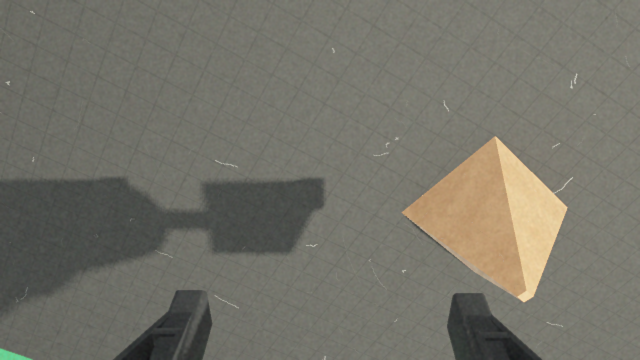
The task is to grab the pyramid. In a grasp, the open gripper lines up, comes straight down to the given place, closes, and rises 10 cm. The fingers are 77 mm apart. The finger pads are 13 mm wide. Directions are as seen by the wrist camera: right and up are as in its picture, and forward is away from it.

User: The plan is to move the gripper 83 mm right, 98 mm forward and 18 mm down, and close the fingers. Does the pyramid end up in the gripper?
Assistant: No
